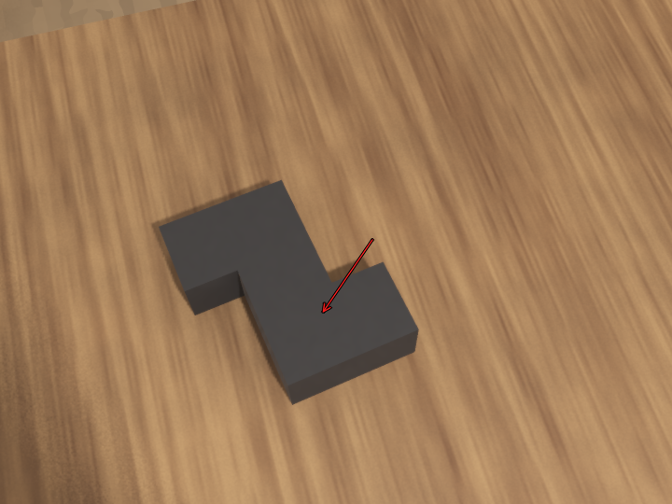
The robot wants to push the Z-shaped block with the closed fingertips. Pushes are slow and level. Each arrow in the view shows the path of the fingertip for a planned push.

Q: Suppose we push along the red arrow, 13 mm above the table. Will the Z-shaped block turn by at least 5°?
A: Yes.
